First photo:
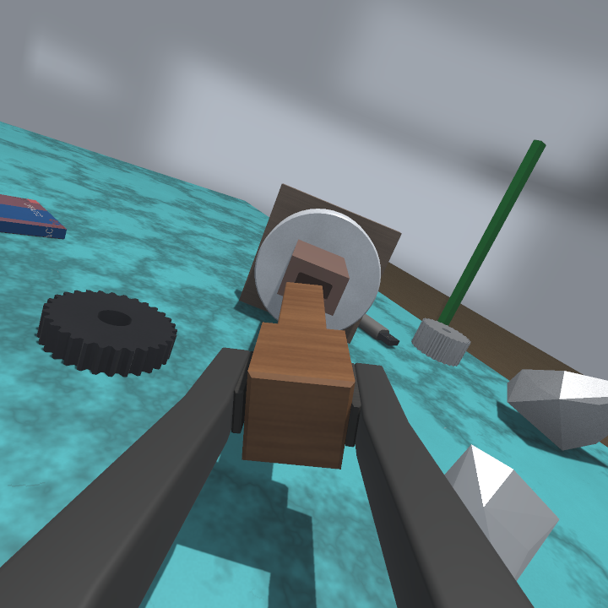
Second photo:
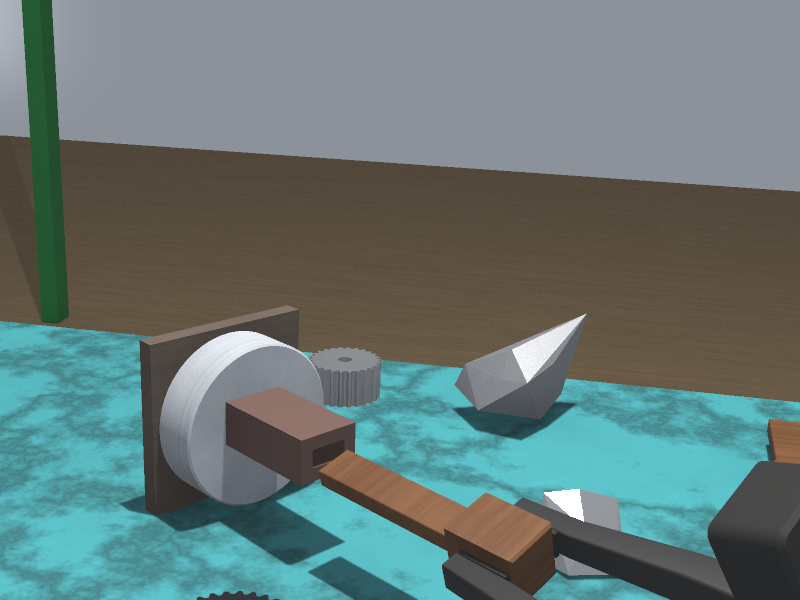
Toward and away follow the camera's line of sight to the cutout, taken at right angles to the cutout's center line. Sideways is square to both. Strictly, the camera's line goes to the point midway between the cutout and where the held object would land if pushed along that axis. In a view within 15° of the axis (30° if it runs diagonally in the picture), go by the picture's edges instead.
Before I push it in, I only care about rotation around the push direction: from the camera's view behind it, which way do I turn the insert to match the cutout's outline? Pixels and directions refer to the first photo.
Clockwise
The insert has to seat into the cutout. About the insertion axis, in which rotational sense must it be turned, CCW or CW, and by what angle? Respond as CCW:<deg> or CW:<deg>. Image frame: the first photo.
CW:16
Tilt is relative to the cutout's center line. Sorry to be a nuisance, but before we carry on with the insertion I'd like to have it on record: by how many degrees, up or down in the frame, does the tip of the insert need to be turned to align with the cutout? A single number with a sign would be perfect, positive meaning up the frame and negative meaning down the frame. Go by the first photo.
-2°
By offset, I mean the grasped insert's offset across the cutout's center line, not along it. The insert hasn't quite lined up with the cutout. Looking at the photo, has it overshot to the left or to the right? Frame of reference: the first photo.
It has overshot to the left.
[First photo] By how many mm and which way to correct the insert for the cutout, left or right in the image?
4.1 mm right
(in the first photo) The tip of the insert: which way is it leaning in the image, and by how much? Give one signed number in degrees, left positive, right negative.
2°
